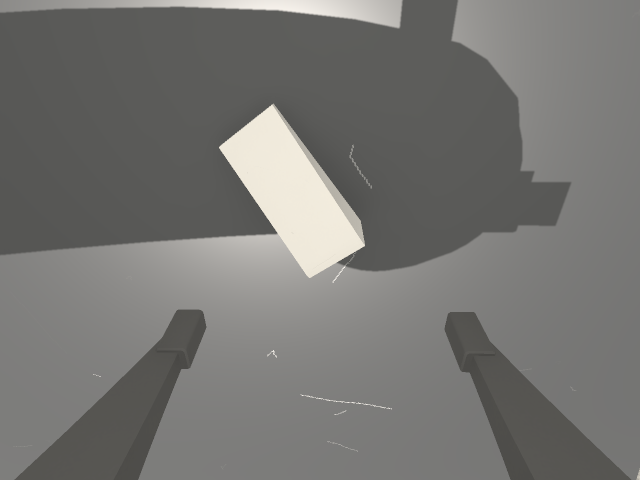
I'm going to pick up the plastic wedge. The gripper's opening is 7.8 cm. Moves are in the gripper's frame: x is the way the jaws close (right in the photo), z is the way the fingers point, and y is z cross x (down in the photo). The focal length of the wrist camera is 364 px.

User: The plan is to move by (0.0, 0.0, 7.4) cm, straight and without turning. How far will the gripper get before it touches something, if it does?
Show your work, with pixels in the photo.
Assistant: Path of the gripper's tip: (324, 319) to (325, 217)
Height above the table: 5.4 cm to -2.0 cm
After 5.5 cm, a finger hits the table at (427, 244).
Answer: About 5.5 cm

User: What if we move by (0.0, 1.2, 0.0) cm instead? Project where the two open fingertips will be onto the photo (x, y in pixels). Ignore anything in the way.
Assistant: (211, 345) and (439, 348)

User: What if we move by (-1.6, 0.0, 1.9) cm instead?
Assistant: (178, 282) and (387, 284)

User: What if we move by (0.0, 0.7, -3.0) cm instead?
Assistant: (176, 418) and (473, 422)
